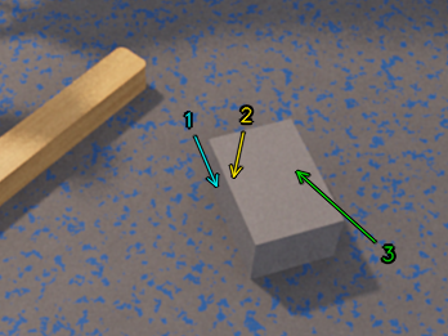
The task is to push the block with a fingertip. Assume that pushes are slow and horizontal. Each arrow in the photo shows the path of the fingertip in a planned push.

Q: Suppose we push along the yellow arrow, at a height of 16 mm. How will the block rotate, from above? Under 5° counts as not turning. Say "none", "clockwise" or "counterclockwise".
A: counterclockwise
